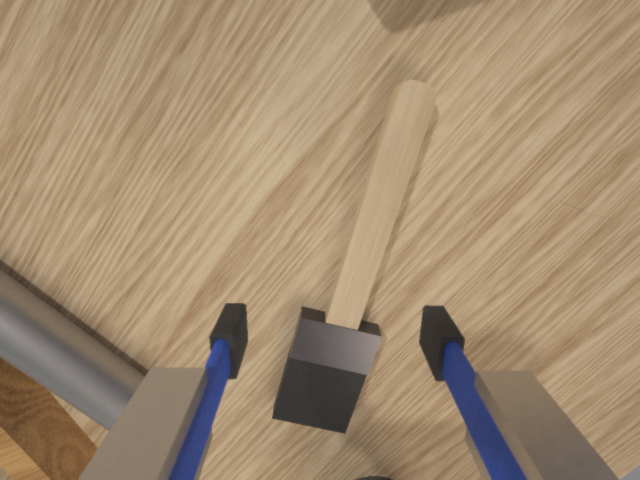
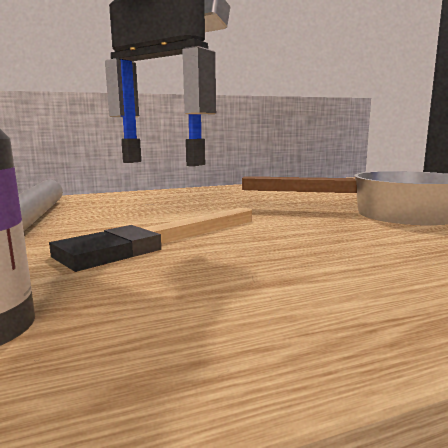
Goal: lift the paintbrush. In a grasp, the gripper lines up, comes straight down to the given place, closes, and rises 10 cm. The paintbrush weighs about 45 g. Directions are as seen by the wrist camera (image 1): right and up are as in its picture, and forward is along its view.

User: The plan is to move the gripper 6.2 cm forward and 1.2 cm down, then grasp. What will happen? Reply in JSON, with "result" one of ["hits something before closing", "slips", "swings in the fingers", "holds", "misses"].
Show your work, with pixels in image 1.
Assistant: Open fingertips: (269, 320) and (390, 322)
Their height above the table: 1.0 cm
Way in: clear.
The fingers overlap it by 0.3 cm from their tips.
Width at the pads: 4.6 cm
Once gripped, the pads press on it about 10° from head-on.
Weight: about 45 g
Center of mass: (344, 310), 0.8 cm horizontally from the middle of where it's gripped
The pads can hold that.
Answer: {"result": "holds"}
